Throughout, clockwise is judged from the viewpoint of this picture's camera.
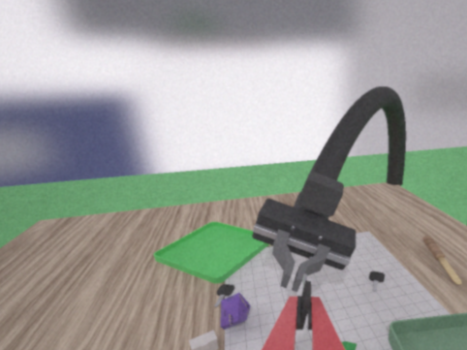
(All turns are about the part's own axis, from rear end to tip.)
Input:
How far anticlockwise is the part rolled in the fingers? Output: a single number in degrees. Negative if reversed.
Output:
-12
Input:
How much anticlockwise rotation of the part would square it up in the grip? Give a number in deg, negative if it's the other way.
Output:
+12
